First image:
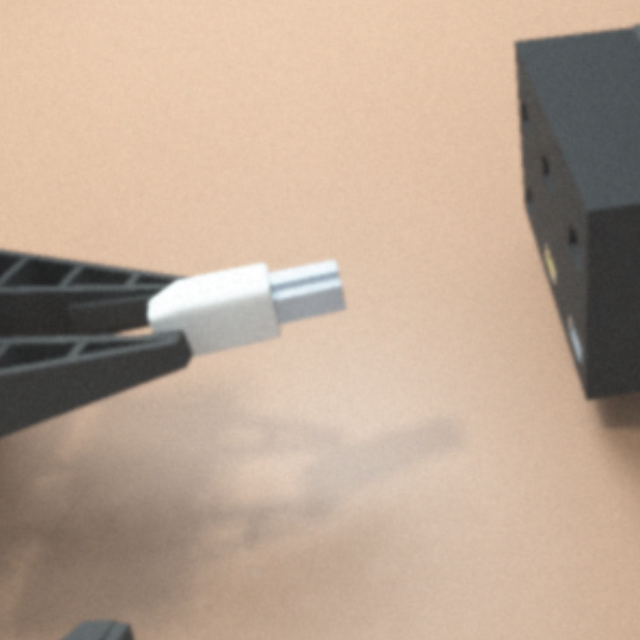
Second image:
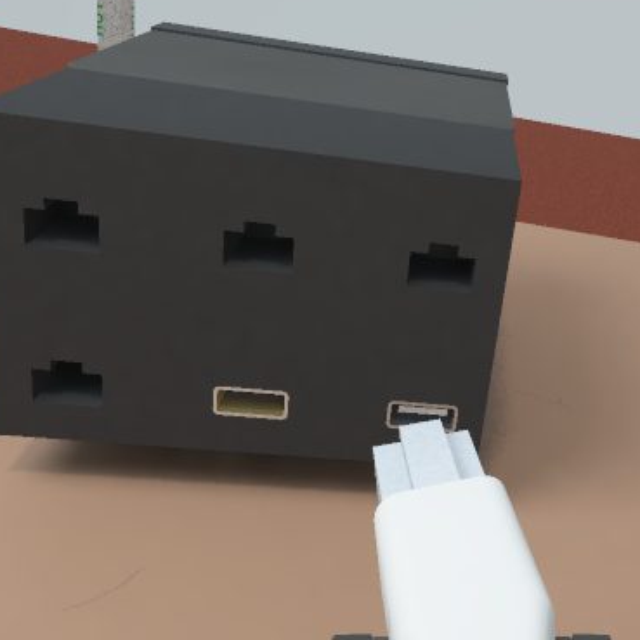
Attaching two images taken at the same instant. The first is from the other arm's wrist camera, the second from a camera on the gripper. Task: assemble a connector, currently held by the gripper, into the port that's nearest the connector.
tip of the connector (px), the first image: (340, 285)
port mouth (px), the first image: (574, 248)
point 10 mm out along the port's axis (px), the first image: (533, 254)
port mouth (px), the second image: (441, 272)
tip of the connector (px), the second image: (422, 460)
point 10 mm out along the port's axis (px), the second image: (439, 295)
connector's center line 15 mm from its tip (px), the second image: (443, 536)
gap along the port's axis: 56.1 mm
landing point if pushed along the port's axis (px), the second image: (438, 275)
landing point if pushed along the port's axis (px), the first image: (574, 249)

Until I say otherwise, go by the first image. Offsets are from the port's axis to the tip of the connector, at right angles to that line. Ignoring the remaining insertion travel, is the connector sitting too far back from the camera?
Yes.

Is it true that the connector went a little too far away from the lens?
Yes

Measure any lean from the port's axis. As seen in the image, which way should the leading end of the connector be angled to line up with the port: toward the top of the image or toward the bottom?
bottom

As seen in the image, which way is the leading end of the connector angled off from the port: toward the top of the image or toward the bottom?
top

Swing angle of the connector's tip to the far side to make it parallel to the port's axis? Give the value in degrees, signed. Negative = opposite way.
-11

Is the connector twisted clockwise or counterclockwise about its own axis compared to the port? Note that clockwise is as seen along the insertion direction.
counterclockwise
